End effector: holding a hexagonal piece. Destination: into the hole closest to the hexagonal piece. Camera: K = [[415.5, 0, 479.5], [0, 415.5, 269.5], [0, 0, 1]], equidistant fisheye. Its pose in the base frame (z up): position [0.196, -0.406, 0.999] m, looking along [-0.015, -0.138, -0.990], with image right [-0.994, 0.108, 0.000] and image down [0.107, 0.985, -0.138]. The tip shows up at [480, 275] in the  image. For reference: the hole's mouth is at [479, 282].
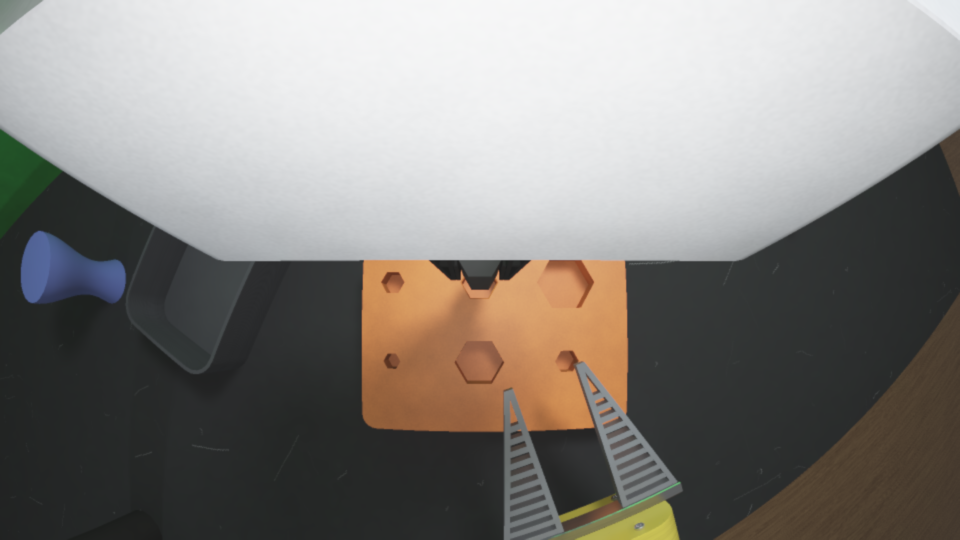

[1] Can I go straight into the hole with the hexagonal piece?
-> Yes. It's lined up and straight, so push it straight in.
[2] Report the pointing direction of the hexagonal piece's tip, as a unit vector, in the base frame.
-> [0.00, 0.00, -1.00]
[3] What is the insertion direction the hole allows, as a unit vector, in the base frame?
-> [0.00, 0.00, -1.00]
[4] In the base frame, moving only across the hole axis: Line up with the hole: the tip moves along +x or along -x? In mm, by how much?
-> 0 mm
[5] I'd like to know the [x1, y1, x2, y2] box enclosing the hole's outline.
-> [462, 267, 495, 297]
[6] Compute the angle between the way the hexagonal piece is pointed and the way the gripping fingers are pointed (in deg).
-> 7 degrees
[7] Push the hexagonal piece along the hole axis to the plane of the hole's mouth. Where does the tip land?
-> [480, 281]
